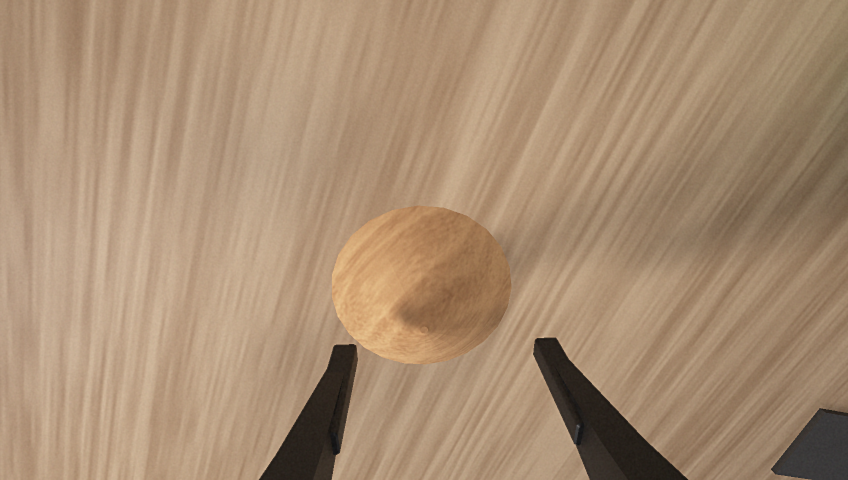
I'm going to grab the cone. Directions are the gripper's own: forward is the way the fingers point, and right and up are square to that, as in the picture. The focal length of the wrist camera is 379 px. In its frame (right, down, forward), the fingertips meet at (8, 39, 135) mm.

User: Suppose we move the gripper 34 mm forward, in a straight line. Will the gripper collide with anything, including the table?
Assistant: Yes

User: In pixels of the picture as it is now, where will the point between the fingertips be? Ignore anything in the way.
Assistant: (439, 300)

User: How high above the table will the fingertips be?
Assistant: 3 mm

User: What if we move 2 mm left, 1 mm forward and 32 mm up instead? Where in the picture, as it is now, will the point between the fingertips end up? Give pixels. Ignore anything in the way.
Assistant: (441, 266)

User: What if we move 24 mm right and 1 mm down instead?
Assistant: (511, 349)
